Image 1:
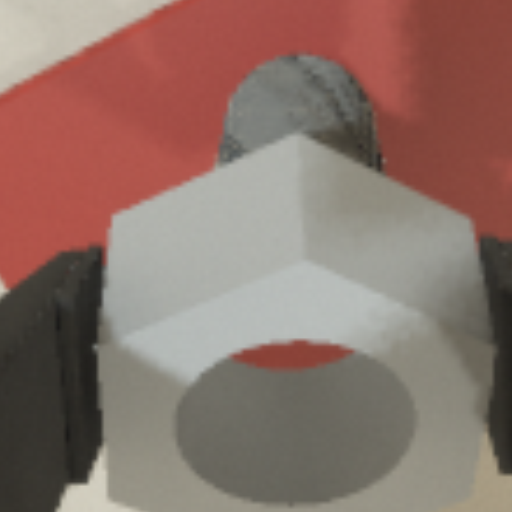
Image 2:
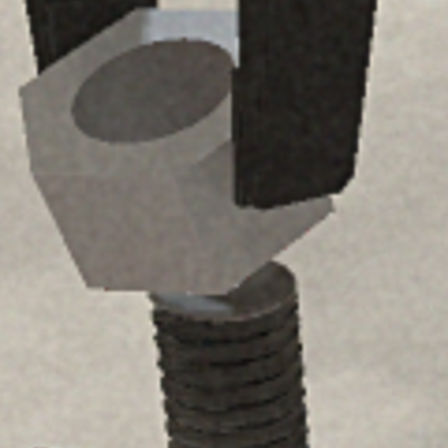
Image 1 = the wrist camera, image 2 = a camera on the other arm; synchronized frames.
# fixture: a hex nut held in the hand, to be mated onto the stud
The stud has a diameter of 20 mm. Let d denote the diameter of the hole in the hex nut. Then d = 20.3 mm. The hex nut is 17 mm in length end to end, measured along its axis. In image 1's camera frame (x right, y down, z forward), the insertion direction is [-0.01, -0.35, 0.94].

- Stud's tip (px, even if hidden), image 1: (297, 241)
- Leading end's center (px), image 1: (289, 293)
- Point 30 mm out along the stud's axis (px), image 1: (293, 374)
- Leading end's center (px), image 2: (201, 208)
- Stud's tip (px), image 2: (222, 280)
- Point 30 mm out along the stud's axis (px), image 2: (197, 40)
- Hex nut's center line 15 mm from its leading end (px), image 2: (159, 104)
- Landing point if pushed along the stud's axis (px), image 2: (209, 282)
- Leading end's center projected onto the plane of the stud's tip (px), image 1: (291, 255)
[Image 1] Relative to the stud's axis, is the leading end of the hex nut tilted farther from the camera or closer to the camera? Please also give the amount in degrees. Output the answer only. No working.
Closer, 19 degrees
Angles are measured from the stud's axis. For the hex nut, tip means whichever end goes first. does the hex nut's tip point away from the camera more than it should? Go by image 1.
no
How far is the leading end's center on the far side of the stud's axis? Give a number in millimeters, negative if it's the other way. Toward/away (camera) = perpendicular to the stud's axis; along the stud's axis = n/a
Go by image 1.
+1.6
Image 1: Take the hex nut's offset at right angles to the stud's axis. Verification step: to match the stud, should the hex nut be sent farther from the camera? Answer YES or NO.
NO
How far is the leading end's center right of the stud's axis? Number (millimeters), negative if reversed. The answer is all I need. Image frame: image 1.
-0.6
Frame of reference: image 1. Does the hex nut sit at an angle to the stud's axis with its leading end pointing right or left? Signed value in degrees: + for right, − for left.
-3
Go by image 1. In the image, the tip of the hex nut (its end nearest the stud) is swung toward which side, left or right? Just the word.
left
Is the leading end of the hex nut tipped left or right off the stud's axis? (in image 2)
Right
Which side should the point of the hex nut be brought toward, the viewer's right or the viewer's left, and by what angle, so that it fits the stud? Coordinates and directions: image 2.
The viewer's left, 14°
